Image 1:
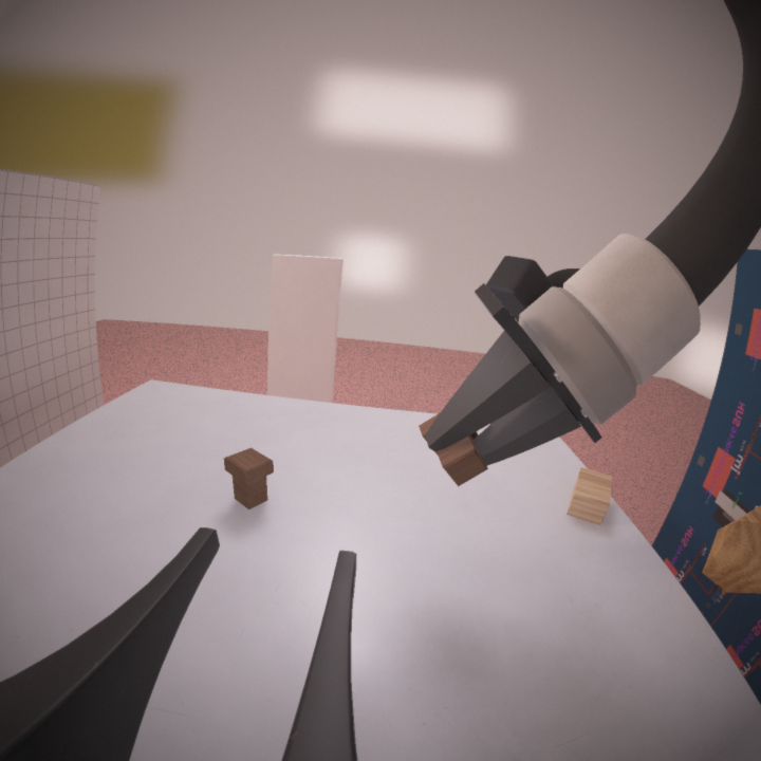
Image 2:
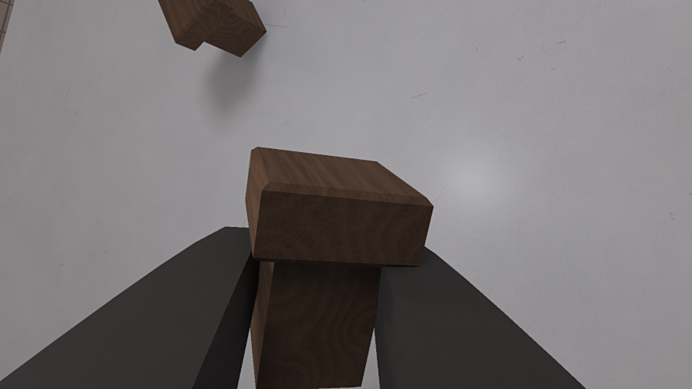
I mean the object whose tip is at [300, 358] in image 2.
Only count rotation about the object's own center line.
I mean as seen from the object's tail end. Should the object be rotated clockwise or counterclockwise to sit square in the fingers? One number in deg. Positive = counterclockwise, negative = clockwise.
-12.5
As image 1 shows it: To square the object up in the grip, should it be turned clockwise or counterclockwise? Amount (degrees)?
12.5 degrees counterclockwise
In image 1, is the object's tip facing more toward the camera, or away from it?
toward
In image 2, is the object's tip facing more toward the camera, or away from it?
away
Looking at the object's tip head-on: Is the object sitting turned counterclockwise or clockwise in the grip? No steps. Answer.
clockwise
